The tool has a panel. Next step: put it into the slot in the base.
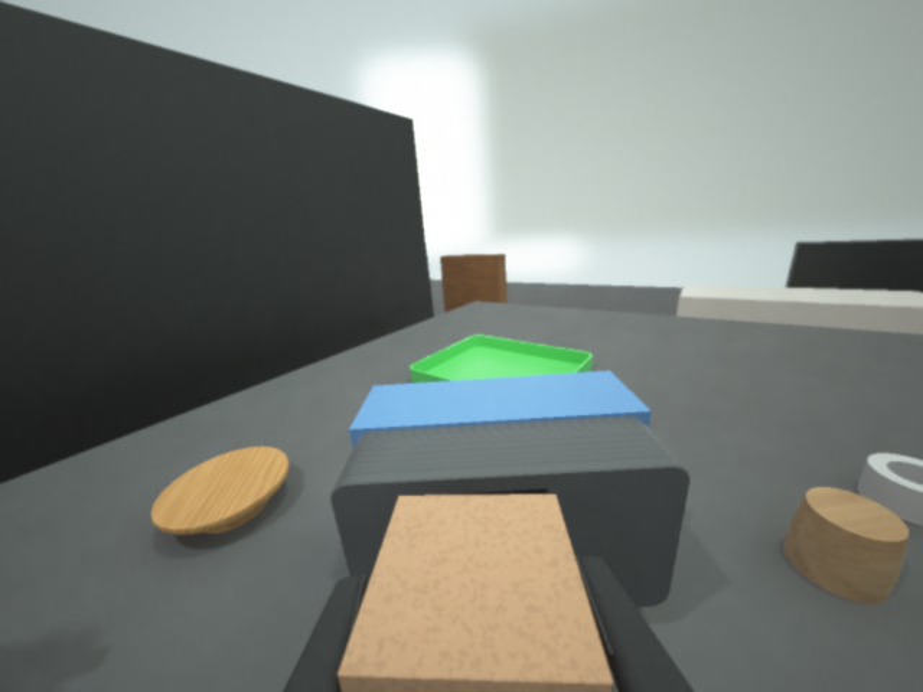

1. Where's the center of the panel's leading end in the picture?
(476, 503)
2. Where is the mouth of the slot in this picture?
(476, 500)
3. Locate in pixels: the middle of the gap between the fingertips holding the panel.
(471, 572)
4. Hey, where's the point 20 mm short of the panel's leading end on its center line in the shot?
(475, 558)
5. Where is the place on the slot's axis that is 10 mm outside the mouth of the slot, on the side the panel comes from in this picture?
(477, 524)
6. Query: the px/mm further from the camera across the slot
2.3
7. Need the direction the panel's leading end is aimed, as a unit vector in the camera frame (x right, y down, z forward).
[0.06, -0.26, 0.96]
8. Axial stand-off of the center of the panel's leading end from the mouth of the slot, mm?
8.3 mm
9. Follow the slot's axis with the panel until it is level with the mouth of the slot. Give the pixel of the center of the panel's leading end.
(475, 484)
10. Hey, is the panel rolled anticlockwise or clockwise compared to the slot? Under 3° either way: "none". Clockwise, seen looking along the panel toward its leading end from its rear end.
none
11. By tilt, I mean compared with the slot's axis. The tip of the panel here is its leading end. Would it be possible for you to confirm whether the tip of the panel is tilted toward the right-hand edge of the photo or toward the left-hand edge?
It is tilted toward the right-hand edge.
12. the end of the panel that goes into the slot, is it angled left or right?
right
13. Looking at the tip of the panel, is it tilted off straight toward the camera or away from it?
Away
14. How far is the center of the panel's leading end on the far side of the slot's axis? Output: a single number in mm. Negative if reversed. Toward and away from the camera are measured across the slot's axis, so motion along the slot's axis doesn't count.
-7.0
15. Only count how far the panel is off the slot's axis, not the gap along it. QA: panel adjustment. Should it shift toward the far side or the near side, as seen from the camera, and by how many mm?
Far side, 7.0 mm
